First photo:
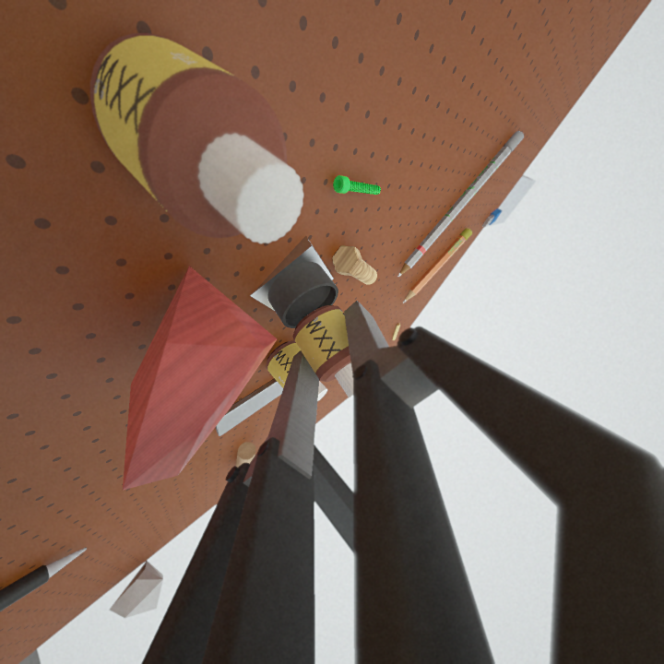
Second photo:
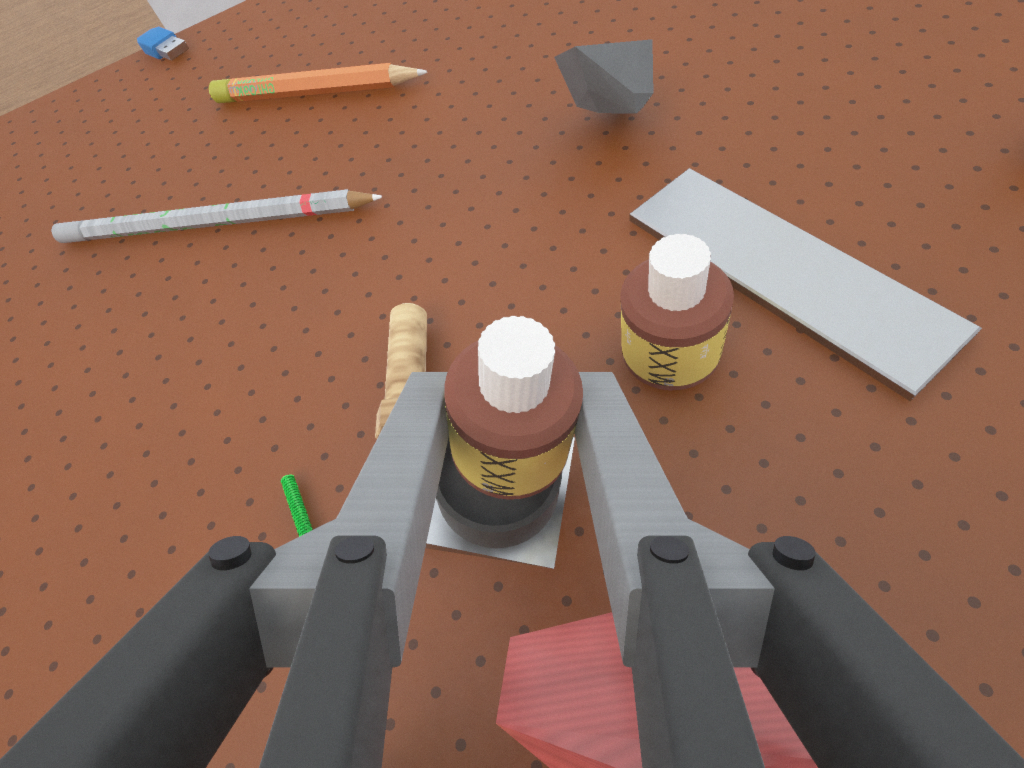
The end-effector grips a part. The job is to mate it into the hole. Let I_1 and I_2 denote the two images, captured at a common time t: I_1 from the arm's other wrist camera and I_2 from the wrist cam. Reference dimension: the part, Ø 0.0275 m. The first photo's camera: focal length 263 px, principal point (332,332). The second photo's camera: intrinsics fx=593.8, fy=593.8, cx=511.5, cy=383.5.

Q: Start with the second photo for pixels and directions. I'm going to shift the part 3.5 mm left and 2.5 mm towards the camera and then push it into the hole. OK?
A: No. Tilt the part's back end 2.2° left and 2.9° towards the camera, pivoting on its leading end. Then make that move, and push it straight in.
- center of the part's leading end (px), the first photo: (315,320)
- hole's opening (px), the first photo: (311,307)
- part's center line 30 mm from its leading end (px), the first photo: (348,370)
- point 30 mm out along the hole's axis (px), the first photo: (345,355)
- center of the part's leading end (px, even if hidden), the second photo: (509,447)
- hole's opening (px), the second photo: (496,466)
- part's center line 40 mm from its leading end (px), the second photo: (516,347)
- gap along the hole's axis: 5.5 mm
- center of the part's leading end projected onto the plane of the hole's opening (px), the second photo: (510,456)
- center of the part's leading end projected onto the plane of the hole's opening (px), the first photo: (309,312)
